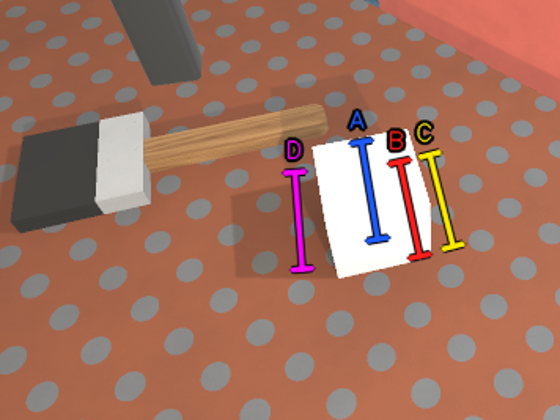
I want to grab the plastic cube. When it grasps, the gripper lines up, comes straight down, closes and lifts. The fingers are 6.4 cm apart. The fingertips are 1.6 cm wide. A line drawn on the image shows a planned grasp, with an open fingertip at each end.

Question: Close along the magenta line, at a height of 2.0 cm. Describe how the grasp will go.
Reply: The fingers miss it, and close on air.
